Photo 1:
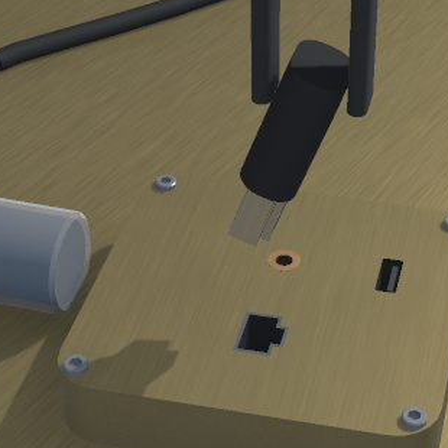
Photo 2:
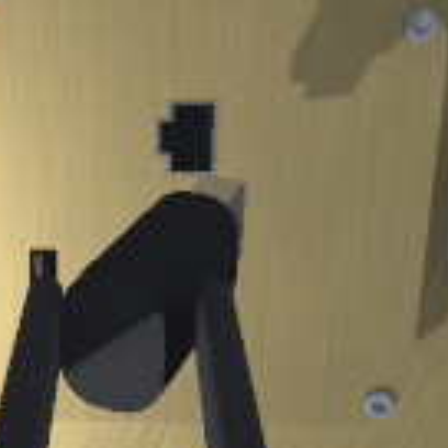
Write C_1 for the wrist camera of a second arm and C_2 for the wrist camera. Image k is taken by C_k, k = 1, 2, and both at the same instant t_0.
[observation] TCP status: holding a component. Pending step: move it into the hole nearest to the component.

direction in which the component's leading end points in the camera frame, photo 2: [0.37, -0.32, 0.87]
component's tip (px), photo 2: (223, 214)
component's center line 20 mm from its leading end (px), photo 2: (182, 261)
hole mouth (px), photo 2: (192, 137)
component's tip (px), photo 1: (247, 225)
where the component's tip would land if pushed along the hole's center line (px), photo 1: (248, 318)
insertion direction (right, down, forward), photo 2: [0.03, -0.33, 0.94]
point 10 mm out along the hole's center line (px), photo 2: (195, 153)
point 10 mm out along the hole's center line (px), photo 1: (258, 300)
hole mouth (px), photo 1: (258, 333)

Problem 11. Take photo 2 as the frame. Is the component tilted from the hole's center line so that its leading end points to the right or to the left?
right

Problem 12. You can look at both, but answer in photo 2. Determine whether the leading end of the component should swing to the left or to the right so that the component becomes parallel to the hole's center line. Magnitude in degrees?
left, 20 deg
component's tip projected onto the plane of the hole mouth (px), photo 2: (210, 162)

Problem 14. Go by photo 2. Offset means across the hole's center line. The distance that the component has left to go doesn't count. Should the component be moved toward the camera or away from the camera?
toward the camera

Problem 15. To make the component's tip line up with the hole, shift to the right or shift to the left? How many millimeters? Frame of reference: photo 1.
right, 2.2 mm

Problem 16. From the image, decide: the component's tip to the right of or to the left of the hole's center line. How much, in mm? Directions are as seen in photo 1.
left, 2.2 mm

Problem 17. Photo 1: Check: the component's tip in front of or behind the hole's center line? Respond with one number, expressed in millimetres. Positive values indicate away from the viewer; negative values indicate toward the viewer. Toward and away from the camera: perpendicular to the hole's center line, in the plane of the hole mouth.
5.1
